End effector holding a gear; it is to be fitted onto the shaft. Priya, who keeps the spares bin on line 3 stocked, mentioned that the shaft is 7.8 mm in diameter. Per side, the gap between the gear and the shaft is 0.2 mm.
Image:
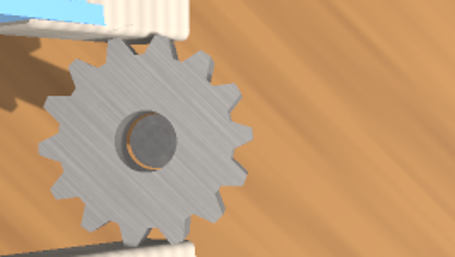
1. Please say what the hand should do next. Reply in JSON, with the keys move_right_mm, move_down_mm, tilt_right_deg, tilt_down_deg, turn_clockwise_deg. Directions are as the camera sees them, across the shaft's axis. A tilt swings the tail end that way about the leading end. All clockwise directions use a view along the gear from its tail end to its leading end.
{"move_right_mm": 0.0, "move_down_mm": 0.0, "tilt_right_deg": 0, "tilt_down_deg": 0, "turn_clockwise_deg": 0}
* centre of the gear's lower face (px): [155, 141]
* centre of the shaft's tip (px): [156, 141]
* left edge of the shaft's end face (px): [140, 141]
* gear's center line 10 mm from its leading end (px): [148, 141]
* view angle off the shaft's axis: 5°
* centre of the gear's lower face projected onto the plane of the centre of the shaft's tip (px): [156, 141]
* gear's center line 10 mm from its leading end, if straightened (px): [147, 141]
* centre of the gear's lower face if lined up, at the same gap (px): [154, 141]
